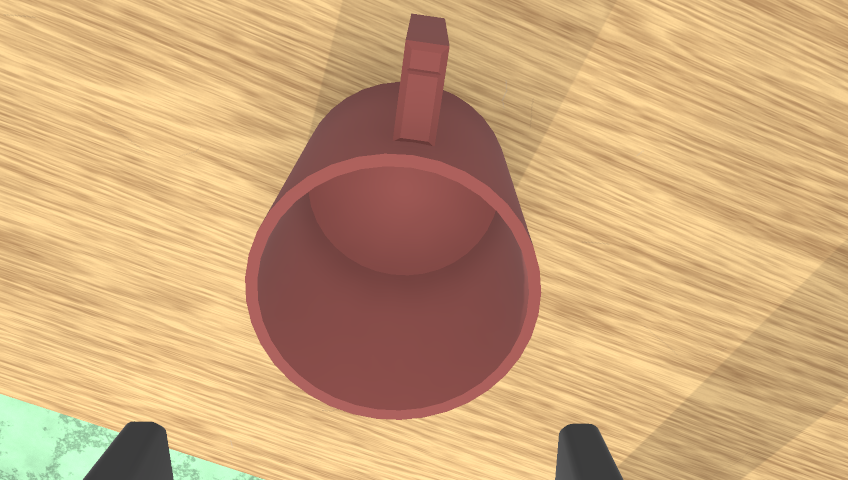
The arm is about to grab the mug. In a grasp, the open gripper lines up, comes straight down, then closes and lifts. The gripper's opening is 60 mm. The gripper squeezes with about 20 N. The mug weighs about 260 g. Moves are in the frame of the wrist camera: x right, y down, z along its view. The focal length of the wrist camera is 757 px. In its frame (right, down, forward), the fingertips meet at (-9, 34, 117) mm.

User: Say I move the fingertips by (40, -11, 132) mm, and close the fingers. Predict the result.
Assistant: It's held firmly, and lifts cleanly.

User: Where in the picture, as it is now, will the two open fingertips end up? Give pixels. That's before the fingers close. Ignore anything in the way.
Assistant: (425, 308) and (607, 309)

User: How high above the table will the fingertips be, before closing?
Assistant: 74 mm

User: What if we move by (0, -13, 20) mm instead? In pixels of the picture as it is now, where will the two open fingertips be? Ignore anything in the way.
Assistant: (207, 351) and (537, 352)
